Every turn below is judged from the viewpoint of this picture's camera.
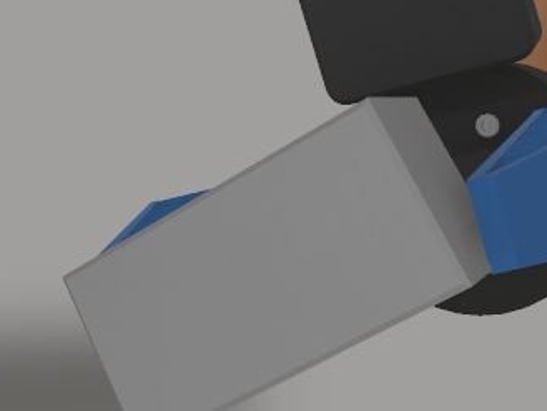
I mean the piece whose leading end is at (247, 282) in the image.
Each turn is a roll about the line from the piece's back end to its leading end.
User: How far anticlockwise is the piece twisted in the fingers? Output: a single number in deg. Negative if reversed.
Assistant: 15

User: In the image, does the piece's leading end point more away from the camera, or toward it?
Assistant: toward
